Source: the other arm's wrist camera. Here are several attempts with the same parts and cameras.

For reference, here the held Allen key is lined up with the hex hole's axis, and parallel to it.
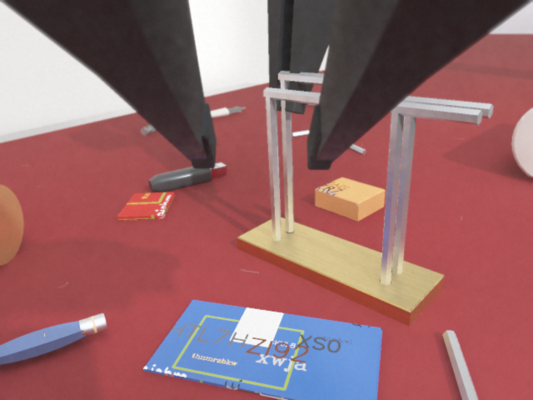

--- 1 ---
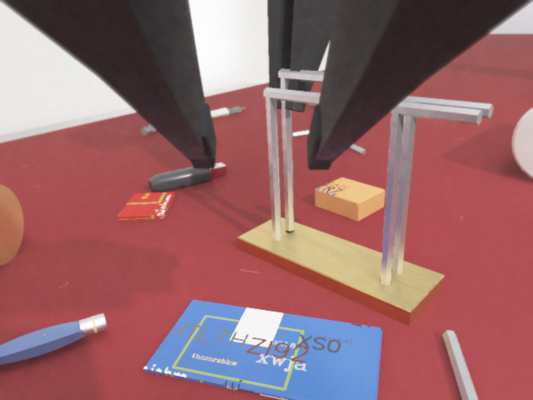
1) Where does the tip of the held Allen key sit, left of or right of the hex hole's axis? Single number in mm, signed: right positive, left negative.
+0.1
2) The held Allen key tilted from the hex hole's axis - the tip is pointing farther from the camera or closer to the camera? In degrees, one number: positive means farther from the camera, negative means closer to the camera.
0
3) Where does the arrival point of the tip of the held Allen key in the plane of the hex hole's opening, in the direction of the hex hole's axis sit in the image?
(290, 231)

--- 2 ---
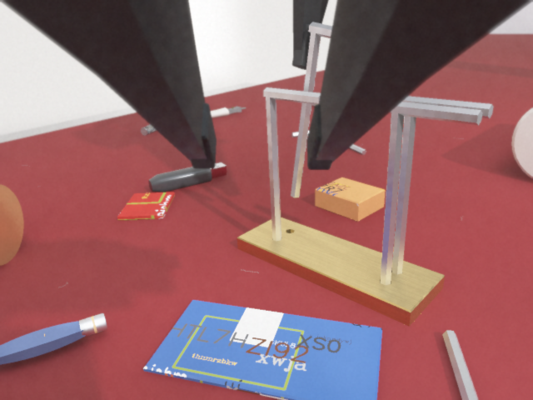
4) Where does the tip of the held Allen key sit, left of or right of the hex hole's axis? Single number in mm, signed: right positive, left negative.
+2.9
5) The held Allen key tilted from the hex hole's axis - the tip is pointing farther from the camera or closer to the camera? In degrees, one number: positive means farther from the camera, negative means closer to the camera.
+6
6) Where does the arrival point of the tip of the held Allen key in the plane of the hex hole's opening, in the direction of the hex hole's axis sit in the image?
(295, 233)

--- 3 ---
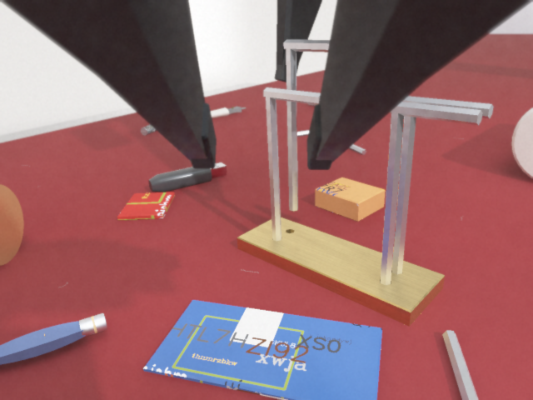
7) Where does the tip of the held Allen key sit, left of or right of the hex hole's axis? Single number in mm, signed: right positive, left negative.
+2.1
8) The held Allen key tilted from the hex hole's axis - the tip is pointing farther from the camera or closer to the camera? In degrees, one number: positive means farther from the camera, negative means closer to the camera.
0
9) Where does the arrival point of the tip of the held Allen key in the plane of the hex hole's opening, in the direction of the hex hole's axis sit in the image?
(294, 232)

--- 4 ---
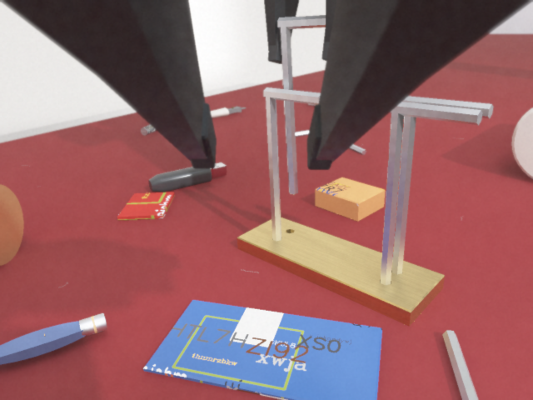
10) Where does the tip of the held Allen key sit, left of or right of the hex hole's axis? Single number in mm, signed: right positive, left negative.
+2.3
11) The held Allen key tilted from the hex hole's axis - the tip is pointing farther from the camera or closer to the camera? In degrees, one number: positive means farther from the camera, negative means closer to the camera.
+2
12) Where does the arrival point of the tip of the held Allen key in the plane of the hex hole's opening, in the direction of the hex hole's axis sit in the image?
(294, 232)

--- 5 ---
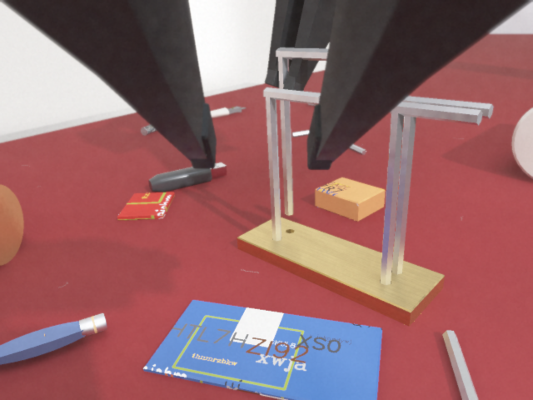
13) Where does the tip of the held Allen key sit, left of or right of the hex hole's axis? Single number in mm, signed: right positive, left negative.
0.0
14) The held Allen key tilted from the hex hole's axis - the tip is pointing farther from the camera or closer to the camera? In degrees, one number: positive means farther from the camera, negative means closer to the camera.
0
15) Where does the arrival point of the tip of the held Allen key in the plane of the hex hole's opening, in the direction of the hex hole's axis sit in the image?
(289, 231)

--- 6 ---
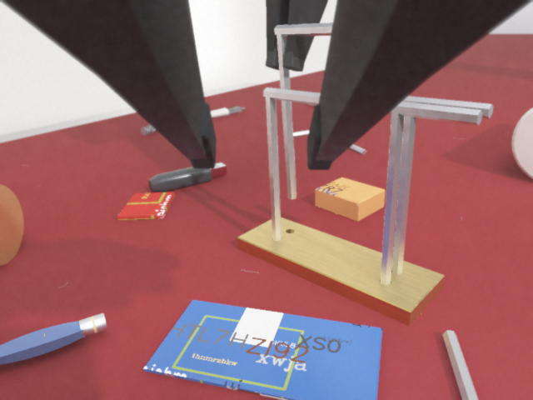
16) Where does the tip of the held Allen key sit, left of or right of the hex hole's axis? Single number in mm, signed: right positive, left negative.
+1.7
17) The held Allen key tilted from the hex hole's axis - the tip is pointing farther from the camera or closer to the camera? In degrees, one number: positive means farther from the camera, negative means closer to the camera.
+1
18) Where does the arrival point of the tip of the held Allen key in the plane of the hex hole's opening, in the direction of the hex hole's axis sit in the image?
(293, 232)

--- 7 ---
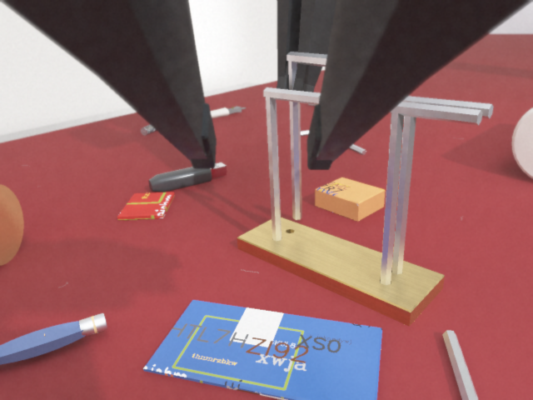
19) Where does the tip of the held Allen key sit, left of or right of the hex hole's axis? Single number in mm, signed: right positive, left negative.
+3.8
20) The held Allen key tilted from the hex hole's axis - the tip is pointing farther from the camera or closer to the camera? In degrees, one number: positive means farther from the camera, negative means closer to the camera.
0
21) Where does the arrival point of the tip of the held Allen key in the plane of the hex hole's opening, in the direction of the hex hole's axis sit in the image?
(297, 232)
